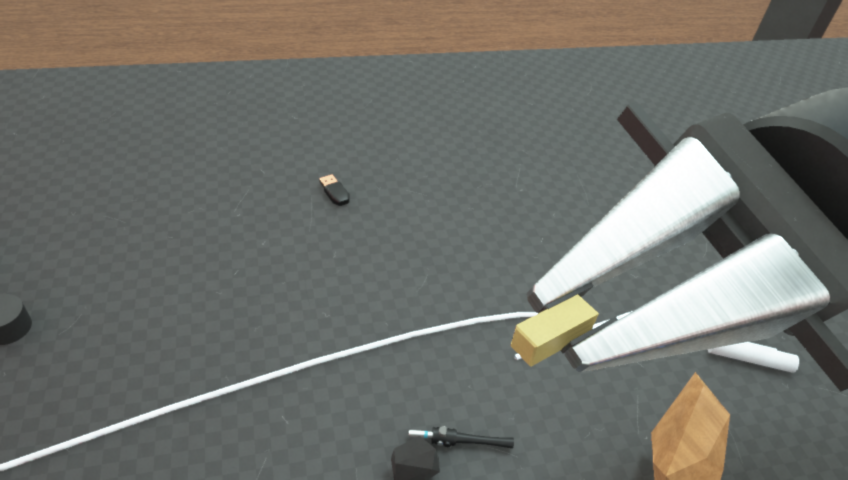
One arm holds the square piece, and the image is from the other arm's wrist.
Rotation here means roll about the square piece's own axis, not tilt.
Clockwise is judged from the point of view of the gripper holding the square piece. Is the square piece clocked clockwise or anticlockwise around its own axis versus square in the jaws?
clockwise

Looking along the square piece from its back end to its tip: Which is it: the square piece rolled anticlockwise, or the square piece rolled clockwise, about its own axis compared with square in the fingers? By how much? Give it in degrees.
clockwise, 19 degrees

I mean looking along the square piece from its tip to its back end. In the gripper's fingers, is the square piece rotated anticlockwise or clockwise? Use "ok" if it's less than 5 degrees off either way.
anticlockwise

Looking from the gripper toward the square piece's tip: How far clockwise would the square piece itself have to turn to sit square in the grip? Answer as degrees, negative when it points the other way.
-19
